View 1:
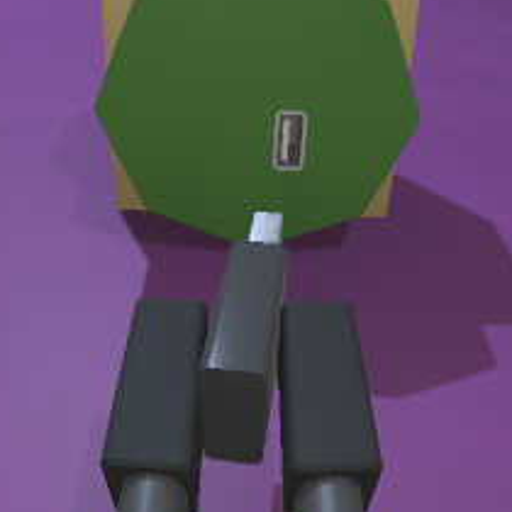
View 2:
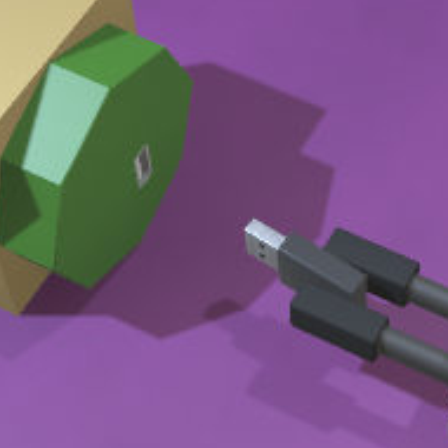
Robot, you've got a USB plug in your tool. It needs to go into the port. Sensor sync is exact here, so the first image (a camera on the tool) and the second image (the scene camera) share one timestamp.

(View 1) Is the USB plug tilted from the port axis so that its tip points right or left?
Right
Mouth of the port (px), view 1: [289, 141]
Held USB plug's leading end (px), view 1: [267, 243]
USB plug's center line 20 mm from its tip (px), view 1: [251, 327]
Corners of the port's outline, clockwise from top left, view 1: [279, 114], [303, 115], [299, 167], [276, 166]
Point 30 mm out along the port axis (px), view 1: [300, 215]
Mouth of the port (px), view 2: [143, 166]
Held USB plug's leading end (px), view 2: [250, 235]
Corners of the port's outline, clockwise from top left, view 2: [145, 146], [150, 173], [140, 186], [135, 160]
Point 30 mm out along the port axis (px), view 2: [236, 207]
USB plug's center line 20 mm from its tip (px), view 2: [309, 271]
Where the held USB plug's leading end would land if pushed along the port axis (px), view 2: [132, 182]
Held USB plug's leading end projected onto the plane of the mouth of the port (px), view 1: [263, 143]

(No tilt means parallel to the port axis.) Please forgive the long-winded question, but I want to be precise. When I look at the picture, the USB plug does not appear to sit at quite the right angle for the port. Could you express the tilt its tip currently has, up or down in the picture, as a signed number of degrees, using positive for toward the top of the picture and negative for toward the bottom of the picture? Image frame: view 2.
+7°

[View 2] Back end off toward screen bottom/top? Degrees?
Toward screen bottom, 7°
